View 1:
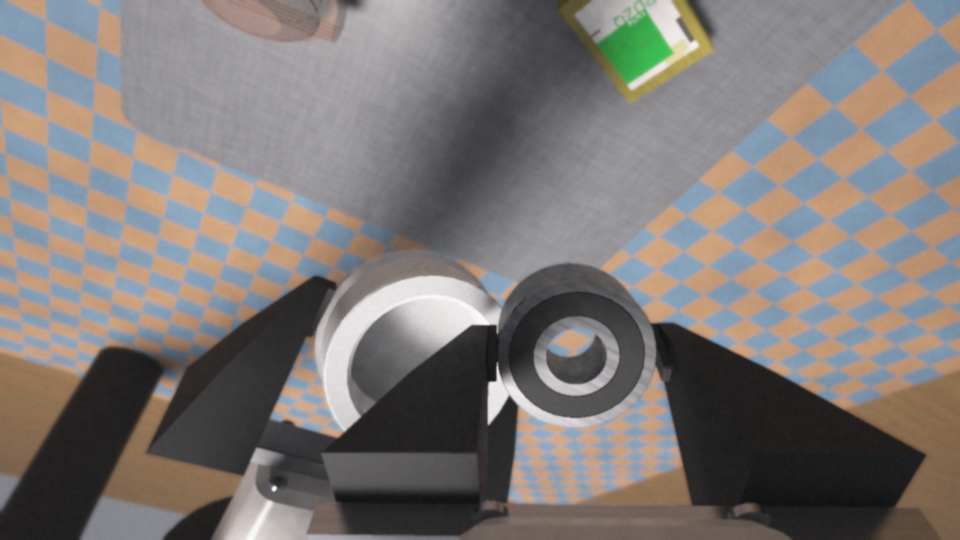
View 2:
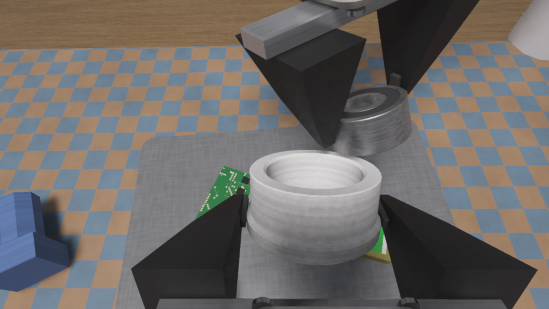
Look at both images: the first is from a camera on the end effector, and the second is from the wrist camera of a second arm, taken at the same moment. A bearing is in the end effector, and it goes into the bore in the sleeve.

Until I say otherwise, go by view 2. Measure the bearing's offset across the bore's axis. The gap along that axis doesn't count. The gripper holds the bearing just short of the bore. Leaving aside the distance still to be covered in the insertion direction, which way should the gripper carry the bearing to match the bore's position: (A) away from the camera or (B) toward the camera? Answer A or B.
B
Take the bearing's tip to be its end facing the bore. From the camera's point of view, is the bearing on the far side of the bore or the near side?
The far side
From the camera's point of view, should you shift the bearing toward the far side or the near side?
The near side
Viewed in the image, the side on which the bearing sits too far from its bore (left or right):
Right
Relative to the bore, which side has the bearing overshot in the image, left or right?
Right
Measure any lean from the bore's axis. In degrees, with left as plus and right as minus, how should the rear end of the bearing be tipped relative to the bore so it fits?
-16°
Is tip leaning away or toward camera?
away
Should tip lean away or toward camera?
toward
